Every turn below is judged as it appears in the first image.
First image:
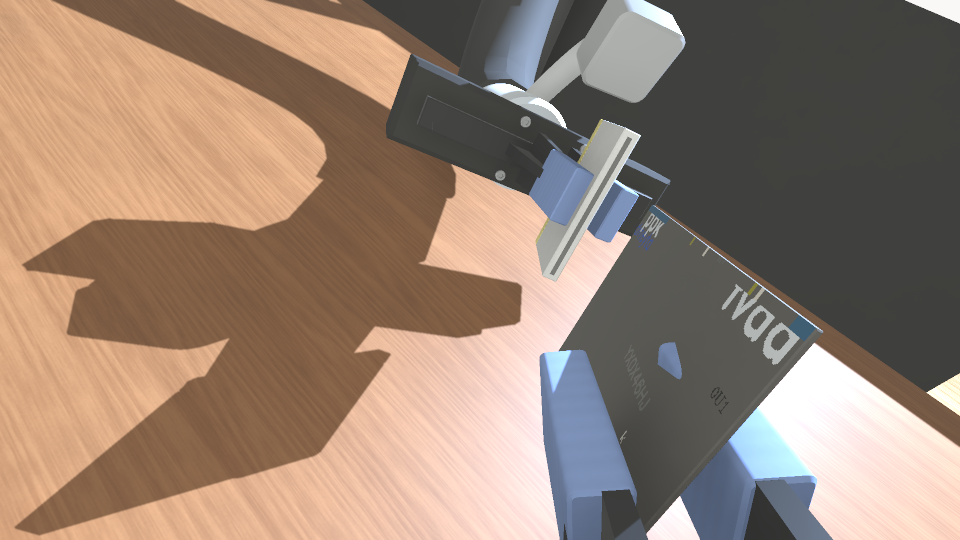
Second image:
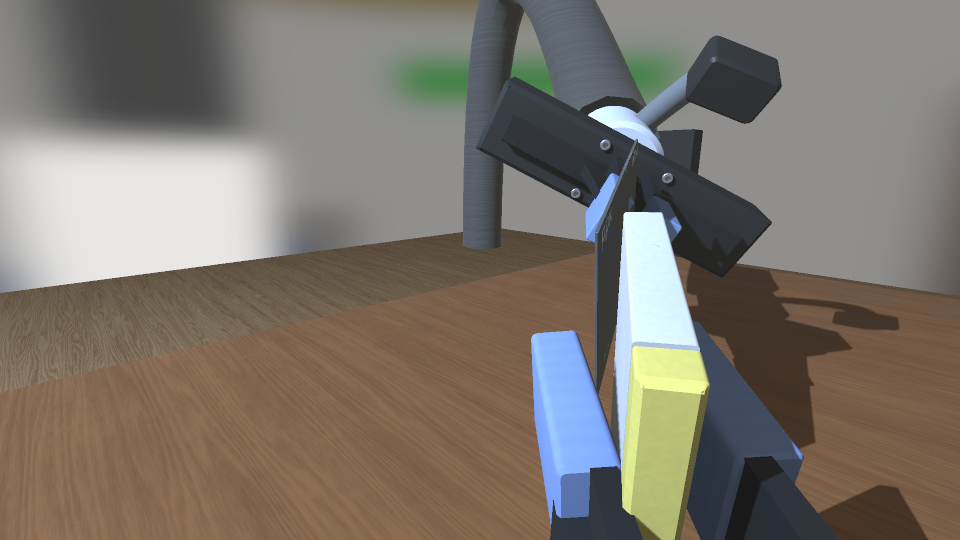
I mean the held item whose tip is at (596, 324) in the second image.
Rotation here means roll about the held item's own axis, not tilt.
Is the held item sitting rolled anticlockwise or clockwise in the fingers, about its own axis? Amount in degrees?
Clockwise, 31.9°
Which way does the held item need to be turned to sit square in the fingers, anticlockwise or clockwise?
Anticlockwise
